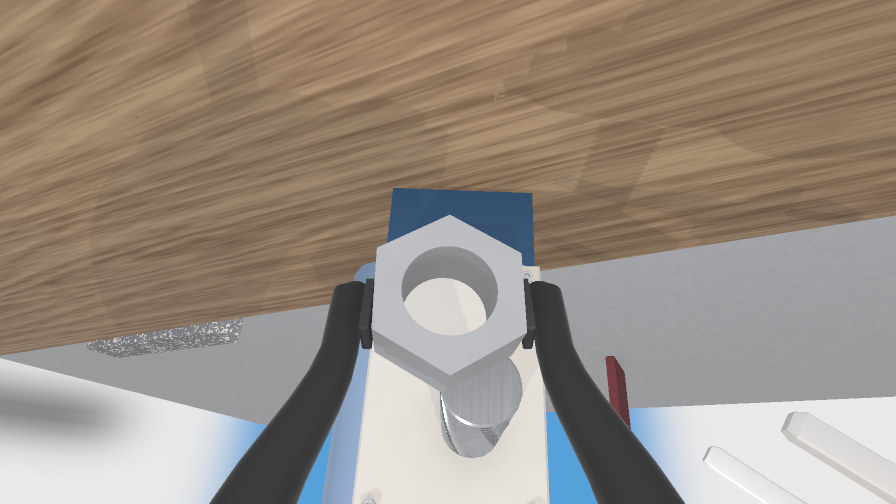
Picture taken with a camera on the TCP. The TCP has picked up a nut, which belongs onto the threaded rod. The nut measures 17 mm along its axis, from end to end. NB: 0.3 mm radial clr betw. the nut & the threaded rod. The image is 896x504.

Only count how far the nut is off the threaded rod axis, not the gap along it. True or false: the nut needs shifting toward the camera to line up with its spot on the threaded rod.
True
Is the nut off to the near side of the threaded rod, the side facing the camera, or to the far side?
far
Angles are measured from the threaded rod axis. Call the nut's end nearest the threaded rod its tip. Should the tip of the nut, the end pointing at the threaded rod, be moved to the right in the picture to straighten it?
Yes
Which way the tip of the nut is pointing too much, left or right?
It points too much to the left.
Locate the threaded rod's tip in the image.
(481,384)
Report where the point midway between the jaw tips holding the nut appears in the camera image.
(447,288)
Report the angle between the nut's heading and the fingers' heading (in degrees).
69 deg
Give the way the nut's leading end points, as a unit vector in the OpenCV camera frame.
[-0.08, 0.45, 0.89]
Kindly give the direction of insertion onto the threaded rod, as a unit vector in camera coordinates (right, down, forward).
[0.00, 0.46, 0.89]
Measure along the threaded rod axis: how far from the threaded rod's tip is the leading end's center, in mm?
Unclear from nearly end-on: probably 0 to 6 mm. A side view would help.
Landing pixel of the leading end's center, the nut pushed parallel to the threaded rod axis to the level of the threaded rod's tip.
(444,322)
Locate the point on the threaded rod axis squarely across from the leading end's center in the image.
(482,380)
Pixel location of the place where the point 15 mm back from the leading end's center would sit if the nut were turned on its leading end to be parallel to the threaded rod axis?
(443,291)
